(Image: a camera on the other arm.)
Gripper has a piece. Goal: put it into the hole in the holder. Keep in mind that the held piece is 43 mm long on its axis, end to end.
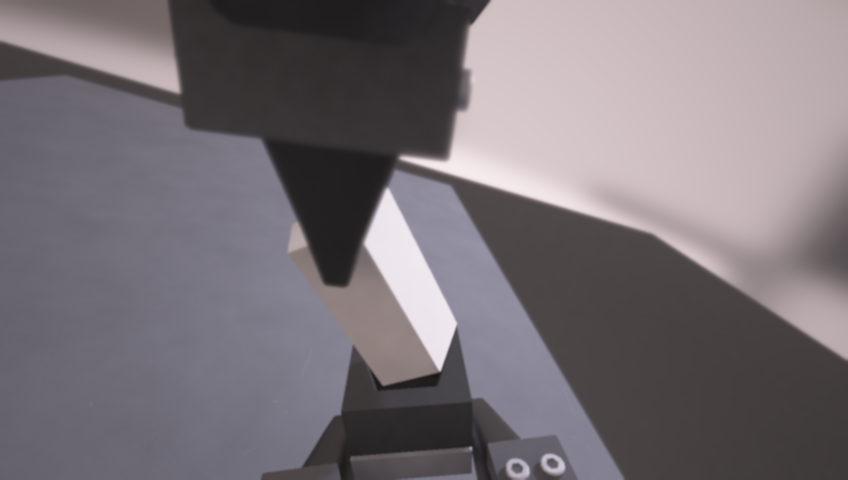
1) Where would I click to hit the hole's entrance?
[406, 358]
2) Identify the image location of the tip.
[413, 346]
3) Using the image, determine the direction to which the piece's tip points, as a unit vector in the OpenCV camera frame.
[0.39, 0.79, 0.47]
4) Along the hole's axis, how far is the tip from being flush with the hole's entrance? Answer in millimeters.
8 mm
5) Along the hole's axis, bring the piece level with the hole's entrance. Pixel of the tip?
[415, 369]
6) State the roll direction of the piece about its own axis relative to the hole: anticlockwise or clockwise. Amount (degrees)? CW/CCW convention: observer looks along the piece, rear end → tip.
clockwise, 7°
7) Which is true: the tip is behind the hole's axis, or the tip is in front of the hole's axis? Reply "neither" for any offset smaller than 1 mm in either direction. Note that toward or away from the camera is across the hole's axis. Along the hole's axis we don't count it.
in front
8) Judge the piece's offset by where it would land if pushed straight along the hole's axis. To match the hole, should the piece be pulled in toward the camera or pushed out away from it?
Pushed out
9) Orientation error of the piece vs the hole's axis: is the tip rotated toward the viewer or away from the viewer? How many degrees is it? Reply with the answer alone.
away, 4°
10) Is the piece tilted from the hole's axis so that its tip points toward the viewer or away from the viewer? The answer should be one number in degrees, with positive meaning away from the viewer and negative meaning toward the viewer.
4
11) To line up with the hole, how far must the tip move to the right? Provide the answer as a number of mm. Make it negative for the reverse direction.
-2
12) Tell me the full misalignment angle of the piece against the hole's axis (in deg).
21°
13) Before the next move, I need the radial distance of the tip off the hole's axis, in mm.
5 mm
